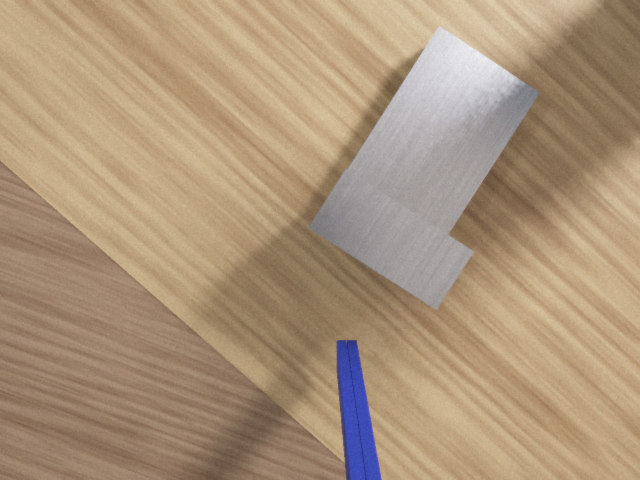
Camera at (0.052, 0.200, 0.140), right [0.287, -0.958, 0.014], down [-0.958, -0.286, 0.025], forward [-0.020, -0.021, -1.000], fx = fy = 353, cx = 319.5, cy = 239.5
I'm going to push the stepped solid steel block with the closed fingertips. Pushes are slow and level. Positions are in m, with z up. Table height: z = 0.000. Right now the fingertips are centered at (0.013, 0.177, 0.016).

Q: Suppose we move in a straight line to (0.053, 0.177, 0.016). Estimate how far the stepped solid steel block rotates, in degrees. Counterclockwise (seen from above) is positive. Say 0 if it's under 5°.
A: 0

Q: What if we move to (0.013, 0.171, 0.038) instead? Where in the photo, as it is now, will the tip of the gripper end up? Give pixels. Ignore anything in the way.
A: (374, 386)

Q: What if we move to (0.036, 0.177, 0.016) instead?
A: (364, 294)
